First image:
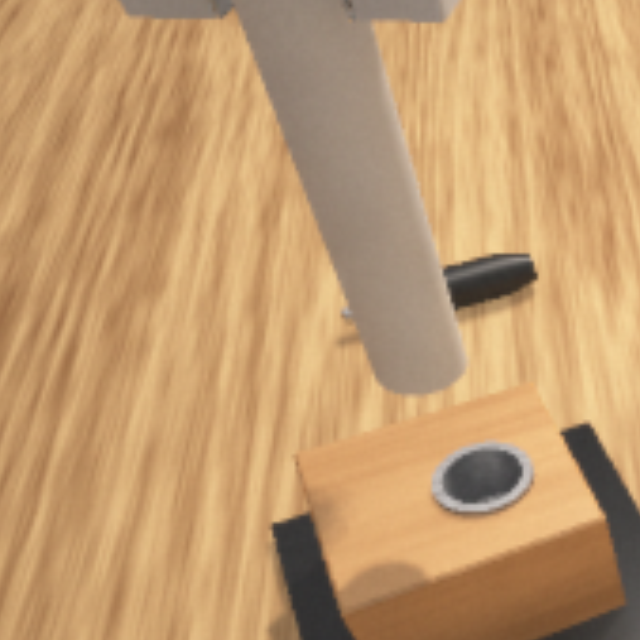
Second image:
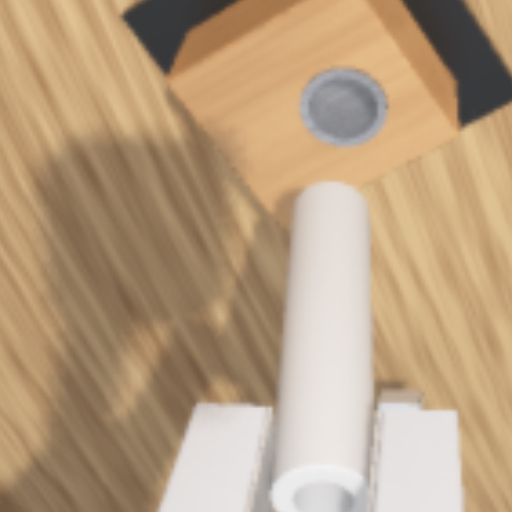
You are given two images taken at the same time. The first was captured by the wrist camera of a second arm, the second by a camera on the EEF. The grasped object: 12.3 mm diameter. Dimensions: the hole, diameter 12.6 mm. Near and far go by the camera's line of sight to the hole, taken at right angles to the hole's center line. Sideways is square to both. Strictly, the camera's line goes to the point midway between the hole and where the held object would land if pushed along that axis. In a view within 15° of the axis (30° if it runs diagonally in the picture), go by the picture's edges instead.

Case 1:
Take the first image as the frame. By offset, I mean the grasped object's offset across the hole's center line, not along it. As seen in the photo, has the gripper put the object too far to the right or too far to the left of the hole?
It has put it too far to the left.
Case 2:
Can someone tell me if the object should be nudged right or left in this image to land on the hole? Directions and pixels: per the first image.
It should be nudged right.
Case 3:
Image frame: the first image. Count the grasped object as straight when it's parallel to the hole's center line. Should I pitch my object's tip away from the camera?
No.
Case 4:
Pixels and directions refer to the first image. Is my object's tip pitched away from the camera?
Yes.
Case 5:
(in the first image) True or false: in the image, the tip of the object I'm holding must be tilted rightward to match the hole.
True
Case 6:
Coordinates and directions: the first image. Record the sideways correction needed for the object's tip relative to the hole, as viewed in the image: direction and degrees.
Right, 1.9°
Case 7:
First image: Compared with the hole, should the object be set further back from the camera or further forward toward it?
Further back
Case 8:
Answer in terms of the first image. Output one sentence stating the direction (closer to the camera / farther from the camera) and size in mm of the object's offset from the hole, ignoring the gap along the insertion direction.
The object is 3.8 mm closer to the camera.
